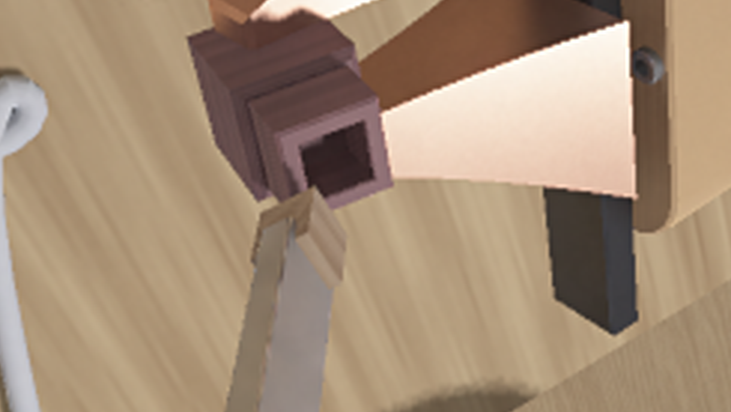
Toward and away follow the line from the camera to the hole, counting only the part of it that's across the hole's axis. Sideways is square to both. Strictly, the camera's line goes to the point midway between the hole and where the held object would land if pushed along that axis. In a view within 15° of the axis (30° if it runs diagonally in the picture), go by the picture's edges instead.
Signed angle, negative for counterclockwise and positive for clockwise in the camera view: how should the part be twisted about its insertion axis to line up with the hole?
19°
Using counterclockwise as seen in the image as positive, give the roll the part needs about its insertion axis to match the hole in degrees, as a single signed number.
-19
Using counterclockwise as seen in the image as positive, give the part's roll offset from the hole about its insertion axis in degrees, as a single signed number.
19
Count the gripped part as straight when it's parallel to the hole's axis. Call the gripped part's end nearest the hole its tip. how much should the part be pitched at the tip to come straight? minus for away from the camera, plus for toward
+17°
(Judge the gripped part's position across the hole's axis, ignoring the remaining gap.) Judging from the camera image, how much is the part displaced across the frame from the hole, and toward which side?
6.6 mm toward the left
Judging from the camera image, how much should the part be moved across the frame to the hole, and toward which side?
6.6 mm toward the right
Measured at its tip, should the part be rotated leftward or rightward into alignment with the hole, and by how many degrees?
Leftward, 20°
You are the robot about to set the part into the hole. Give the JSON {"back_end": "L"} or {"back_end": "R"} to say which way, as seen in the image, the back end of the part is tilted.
{"back_end": "L"}
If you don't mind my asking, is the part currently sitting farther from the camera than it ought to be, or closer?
farther
